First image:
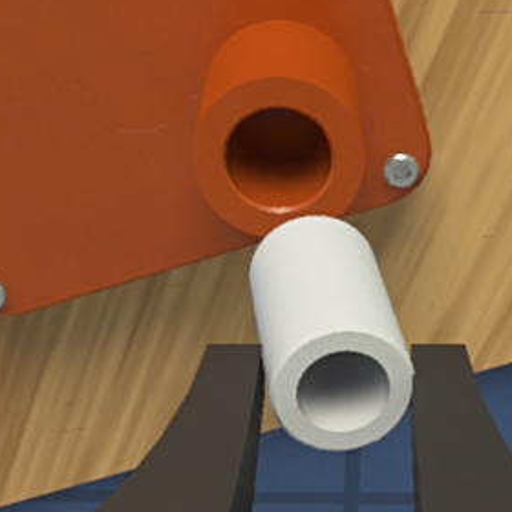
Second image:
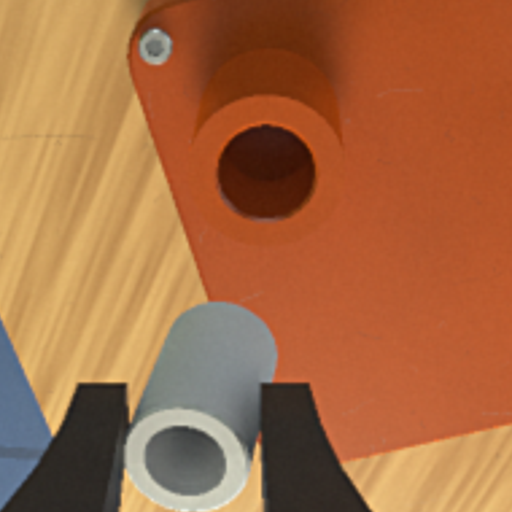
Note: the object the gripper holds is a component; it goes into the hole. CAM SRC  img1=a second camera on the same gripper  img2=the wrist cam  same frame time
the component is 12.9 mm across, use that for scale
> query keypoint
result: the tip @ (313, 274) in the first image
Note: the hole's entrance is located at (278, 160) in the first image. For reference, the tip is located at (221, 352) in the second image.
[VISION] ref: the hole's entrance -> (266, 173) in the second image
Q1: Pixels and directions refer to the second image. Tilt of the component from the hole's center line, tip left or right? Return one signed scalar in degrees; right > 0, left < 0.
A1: 6
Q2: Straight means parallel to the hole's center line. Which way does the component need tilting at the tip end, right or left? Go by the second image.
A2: Left
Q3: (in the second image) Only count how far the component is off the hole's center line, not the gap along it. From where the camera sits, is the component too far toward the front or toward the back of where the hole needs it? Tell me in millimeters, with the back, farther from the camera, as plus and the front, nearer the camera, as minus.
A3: +5.6 mm
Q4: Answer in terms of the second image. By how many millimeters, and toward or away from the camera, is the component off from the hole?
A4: 5.6 mm away from the camera.
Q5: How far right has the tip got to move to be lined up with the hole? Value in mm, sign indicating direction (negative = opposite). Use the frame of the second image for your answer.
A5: 4.0
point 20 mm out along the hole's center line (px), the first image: (276, 225)
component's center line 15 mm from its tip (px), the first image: (332, 348)
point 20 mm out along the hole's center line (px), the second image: (263, 228)
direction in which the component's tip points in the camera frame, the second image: [0.15, -0.52, 0.84]
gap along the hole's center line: 43.5 mm
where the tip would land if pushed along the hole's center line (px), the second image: (235, 208)
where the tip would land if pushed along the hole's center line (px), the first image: (311, 120)
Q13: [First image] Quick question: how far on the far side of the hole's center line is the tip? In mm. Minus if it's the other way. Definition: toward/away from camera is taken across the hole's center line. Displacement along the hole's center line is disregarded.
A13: -5.6
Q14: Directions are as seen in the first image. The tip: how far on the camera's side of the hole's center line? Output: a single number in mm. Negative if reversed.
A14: 5.6
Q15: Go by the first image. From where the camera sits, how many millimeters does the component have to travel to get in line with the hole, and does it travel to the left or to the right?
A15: 4.1 mm, to the left
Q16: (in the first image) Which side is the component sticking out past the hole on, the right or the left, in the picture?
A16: right
